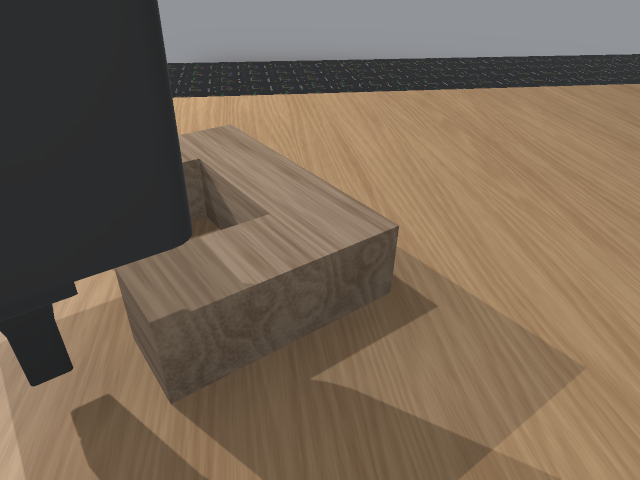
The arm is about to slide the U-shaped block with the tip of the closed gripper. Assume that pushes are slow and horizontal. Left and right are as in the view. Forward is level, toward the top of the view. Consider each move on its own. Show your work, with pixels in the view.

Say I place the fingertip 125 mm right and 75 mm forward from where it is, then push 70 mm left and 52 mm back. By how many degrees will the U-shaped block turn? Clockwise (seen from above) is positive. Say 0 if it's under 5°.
Center of mass: (225, 218)
Path: (459, 216) to (268, 300)
Looking along the push, its line passes 46 mm left of the center of mass.
Pushing on the left turns it clockwise.
Answer: 30

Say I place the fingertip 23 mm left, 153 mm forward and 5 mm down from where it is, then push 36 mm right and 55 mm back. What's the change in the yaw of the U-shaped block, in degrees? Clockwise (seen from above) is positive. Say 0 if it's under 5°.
Center of mass: (225, 218)
Path: (145, 146) to (188, 195)
Looking along the push, its line passes 1 mm right of the center of mass.
That leaves almost no lever to turn it.
Answer: 0

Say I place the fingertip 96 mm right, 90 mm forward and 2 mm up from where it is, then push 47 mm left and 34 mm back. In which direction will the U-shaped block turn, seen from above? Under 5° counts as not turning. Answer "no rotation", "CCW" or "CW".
Center of mass: (225, 218)
Path: (382, 191) to (262, 234)
Looking along the push, its line passes 16 mm left of the center of mass.
Pushing on the left turns it clockwise.
Answer: CW

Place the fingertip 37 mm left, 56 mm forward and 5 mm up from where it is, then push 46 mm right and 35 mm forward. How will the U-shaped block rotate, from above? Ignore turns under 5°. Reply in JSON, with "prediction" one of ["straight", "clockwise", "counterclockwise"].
Center of mass: (225, 218)
Path: (12, 222) to (171, 180)
Looking along the push, its line passes 37 mm left of the center of mass.
Pushing on the left turns it clockwise.
Answer: {"prediction": "clockwise"}
